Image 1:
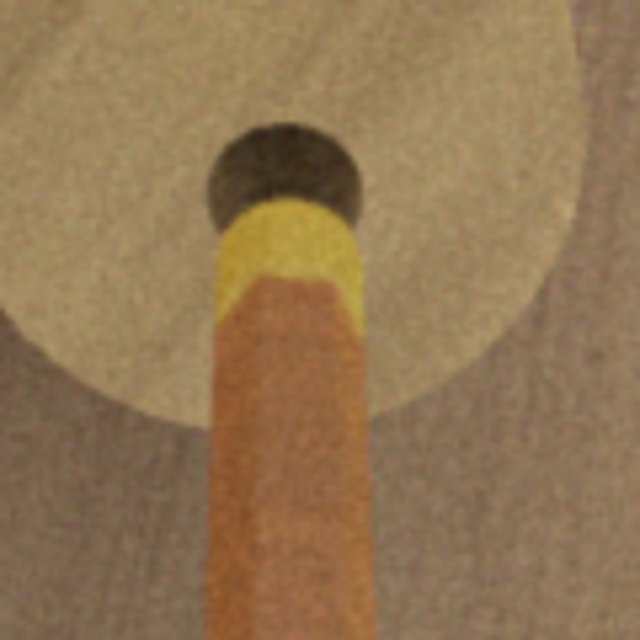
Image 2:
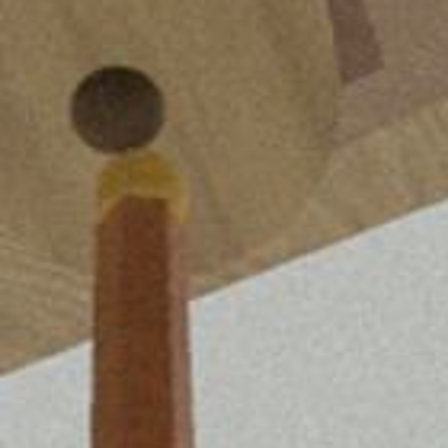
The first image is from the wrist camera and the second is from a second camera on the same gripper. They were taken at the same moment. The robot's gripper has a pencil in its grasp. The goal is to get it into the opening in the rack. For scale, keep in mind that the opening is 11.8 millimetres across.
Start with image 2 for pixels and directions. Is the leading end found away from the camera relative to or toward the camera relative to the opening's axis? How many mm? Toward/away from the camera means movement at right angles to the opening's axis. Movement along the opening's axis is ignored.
Away, 1.7 mm
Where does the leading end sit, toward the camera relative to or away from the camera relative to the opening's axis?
Away
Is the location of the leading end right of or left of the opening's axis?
Right
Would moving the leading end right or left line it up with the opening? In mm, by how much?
Left, 2.7 mm
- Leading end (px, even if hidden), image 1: (288, 260)
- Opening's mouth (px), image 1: (284, 196)
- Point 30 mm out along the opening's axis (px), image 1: (286, 415)
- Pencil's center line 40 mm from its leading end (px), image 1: (290, 596)
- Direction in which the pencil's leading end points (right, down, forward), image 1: [0.00, -0.71, 0.71]
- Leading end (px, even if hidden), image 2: (140, 186)
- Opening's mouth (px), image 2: (117, 111)
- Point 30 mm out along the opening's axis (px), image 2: (116, 240)
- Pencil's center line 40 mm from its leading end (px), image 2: (142, 386)
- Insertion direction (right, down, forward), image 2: [0.00, -0.70, 0.71]
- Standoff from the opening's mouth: 15.1 mm
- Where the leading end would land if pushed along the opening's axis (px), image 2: (139, 124)
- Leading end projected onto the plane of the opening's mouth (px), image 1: (287, 157)
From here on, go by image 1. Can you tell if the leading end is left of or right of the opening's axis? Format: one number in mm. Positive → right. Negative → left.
0.2
